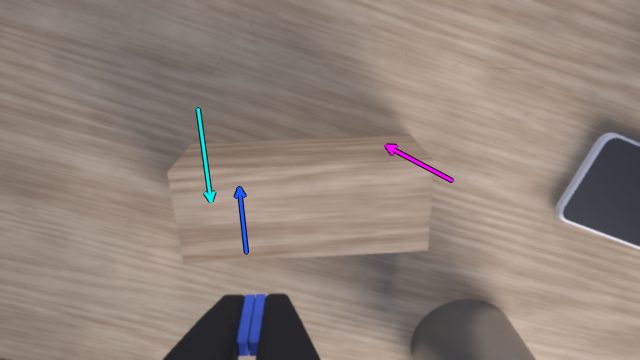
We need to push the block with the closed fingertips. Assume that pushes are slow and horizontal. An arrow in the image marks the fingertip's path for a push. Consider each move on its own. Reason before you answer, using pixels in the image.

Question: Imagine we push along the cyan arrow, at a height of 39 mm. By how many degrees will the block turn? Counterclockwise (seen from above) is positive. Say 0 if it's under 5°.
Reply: Center of mass: [303, 194]
Path: [198, 109] to [210, 200]
Looking along the push, its line passes 61 mm right of the center of mass.
Pushing on the right turns it counterclockwise.
Answer: 19

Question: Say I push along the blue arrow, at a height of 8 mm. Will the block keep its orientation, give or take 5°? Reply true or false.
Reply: Center of mass: [303, 194]
Path: [246, 252] to [239, 188]
Looking along the push, its line passes 47 mm left of the center of mass.
Pushing on the left turns it clockwise.
Answer: false
